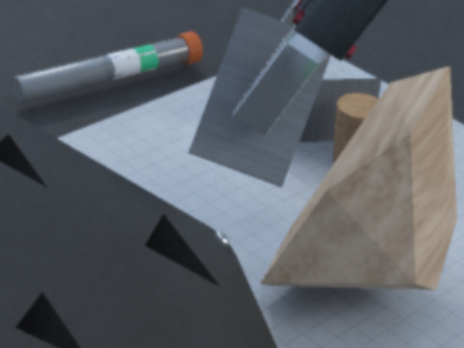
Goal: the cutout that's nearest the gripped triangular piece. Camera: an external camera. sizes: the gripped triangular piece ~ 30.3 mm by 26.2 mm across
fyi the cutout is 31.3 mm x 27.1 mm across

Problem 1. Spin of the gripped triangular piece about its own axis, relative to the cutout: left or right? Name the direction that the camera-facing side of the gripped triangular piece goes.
left
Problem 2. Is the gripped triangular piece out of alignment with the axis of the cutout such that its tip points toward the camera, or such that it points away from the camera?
toward
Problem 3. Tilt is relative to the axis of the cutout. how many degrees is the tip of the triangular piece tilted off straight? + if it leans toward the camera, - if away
+10.4°
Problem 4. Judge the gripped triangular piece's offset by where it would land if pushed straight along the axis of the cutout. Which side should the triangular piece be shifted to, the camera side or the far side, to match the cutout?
The camera side, 14 mm.
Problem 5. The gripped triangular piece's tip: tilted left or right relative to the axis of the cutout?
right
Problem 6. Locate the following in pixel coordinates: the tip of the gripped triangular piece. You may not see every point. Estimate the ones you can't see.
(232, 167)
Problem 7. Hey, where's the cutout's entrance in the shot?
(176, 248)
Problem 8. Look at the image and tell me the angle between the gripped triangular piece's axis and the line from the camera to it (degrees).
85.0 degrees
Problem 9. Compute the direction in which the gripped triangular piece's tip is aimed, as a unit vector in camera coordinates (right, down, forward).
[-0.35, 0.94, -0.01]
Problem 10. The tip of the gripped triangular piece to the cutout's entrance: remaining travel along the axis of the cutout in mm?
27 mm
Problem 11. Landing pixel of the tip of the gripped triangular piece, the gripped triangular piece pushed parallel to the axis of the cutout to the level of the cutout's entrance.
(177, 227)
